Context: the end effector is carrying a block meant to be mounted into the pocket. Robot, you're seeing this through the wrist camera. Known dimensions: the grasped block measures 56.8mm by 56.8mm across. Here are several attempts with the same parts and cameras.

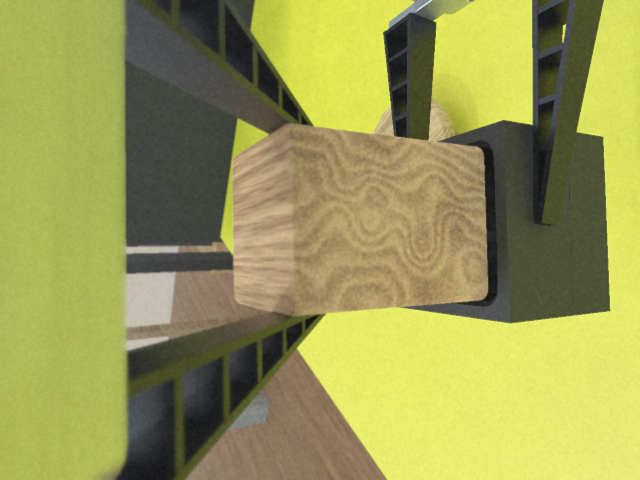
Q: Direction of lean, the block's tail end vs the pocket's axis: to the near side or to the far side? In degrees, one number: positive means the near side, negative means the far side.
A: 0

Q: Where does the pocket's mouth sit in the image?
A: (436, 227)

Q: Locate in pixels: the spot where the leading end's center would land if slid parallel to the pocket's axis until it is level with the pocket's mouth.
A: (436, 227)

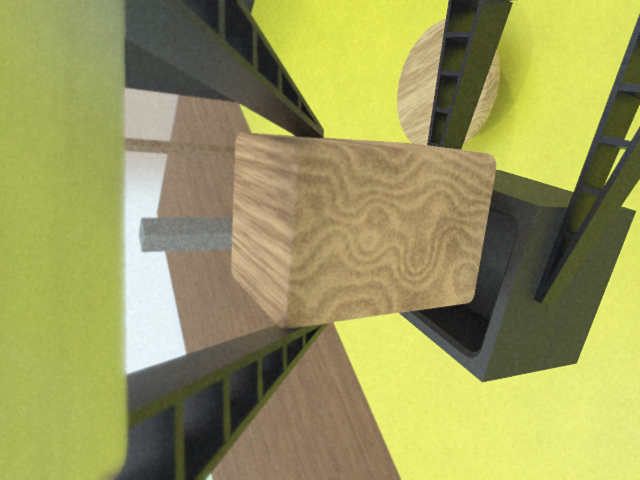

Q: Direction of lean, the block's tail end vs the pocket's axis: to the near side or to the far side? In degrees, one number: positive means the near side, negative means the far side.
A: 0

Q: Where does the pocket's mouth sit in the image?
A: (444, 261)

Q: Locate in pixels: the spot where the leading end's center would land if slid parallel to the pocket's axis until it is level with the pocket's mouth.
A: (448, 217)
